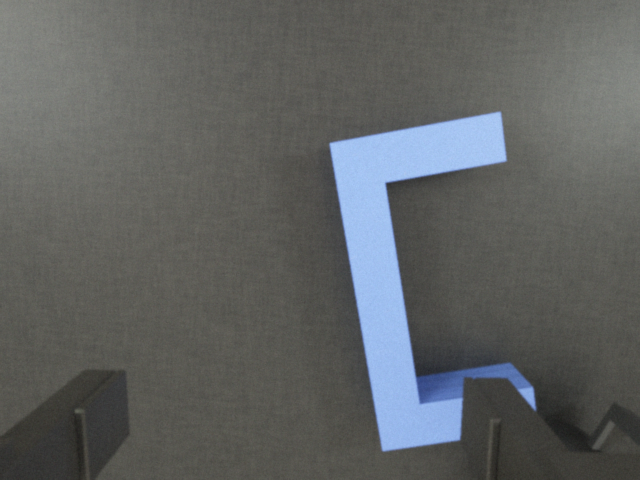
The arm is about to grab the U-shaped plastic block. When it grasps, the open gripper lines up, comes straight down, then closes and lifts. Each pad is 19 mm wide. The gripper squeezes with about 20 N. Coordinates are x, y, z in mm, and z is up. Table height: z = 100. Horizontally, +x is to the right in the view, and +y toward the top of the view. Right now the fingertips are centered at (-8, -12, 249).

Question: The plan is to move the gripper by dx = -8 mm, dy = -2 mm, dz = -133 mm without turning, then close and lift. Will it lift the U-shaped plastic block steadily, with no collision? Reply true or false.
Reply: false

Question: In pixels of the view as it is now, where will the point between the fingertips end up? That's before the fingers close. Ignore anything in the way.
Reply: (300, 287)

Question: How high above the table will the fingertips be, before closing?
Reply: 16 mm
